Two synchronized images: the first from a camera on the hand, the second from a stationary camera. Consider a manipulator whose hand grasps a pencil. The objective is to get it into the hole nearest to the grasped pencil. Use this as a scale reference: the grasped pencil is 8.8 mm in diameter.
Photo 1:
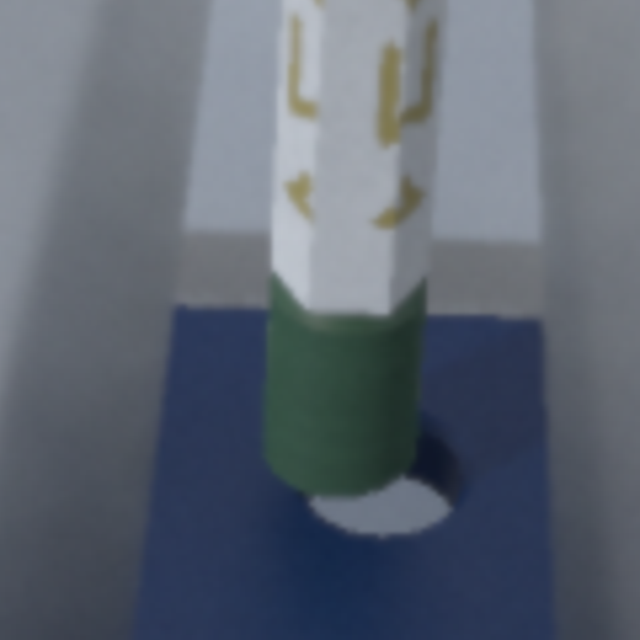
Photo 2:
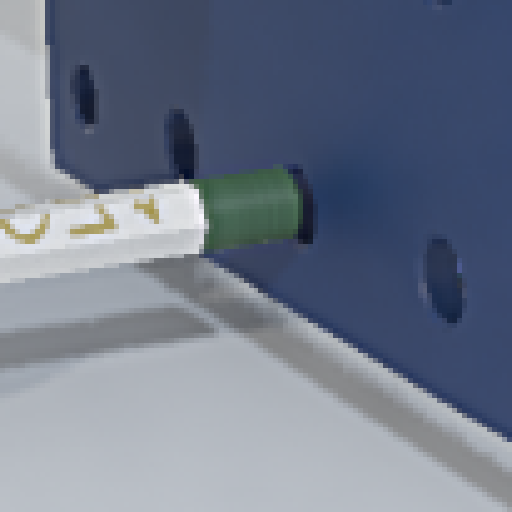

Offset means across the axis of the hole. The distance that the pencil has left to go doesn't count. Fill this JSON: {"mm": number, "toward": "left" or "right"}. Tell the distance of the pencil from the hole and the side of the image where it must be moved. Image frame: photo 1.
{"mm": 2.5, "toward": "right"}
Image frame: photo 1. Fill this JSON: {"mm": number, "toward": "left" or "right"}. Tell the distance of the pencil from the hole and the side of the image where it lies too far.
{"mm": 2.5, "toward": "left"}
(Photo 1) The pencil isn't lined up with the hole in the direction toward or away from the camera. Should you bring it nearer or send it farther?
Farther
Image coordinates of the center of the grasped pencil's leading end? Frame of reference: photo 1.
(338, 458)
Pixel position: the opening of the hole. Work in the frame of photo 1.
(382, 466)
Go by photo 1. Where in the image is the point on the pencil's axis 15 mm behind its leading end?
(351, 239)
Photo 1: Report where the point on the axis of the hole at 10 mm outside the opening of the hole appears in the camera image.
(389, 326)
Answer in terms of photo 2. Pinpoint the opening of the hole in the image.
(296, 206)
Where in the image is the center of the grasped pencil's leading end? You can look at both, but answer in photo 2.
(291, 201)
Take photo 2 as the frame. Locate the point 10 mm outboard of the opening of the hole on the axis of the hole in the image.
(221, 217)
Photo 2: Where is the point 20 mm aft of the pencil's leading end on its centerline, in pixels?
(137, 225)
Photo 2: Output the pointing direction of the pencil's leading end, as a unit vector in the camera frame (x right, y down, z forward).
[0.95, -0.11, 0.30]
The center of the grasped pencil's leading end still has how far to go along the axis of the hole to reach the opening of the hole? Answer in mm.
1.8 mm
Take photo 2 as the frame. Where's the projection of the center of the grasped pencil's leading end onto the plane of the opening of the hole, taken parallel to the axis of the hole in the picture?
(305, 199)
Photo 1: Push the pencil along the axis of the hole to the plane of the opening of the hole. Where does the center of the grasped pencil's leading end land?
(337, 483)
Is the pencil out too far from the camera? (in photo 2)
No
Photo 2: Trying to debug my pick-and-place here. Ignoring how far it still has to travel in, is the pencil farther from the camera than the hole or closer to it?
Closer
